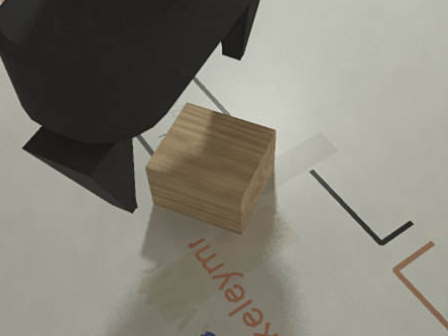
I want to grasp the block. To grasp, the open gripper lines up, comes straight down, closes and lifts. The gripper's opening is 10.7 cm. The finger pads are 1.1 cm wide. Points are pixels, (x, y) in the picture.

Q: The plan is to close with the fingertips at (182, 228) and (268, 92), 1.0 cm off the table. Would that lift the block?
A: Yes.
